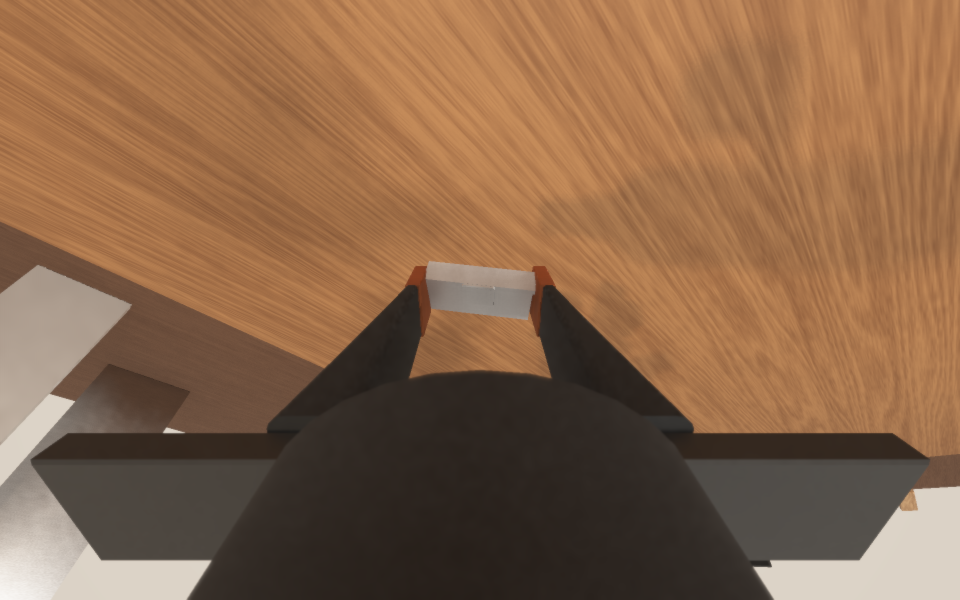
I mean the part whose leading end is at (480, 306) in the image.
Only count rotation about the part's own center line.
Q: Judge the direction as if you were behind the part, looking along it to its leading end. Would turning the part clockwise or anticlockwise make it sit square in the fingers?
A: Anticlockwise

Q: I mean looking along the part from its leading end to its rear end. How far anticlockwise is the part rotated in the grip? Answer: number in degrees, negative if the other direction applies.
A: 8

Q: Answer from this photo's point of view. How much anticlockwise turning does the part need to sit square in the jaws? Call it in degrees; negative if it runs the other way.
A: 8

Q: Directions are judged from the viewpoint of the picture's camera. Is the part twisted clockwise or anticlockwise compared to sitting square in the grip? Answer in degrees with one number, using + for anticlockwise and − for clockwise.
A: -8
